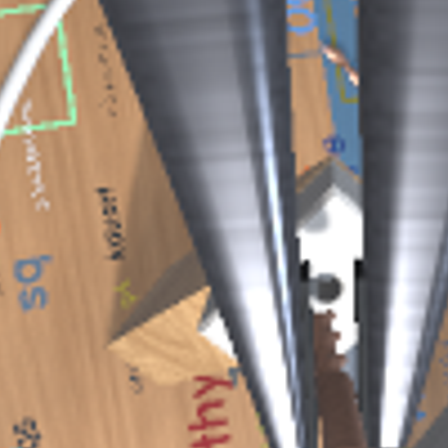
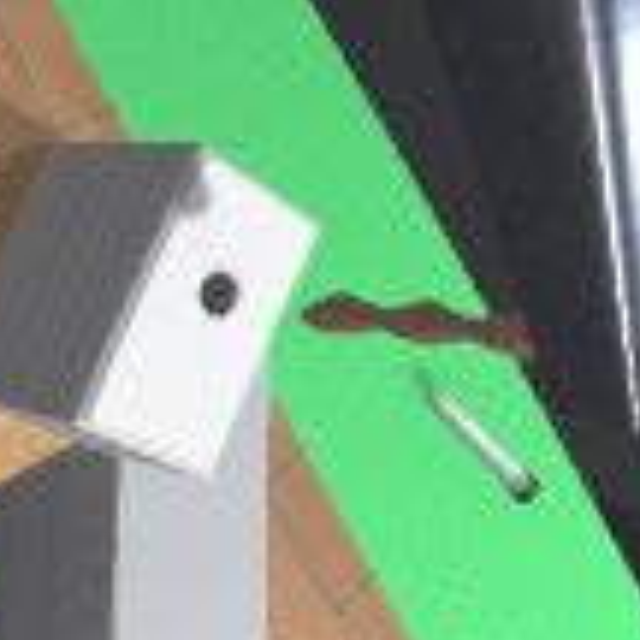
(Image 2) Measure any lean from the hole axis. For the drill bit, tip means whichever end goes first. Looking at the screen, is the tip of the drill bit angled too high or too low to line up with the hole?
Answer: Too low
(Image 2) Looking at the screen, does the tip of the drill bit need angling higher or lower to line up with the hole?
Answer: Higher
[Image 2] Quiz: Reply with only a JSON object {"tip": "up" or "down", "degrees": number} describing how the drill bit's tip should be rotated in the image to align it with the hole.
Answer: {"tip": "up", "degrees": 3}
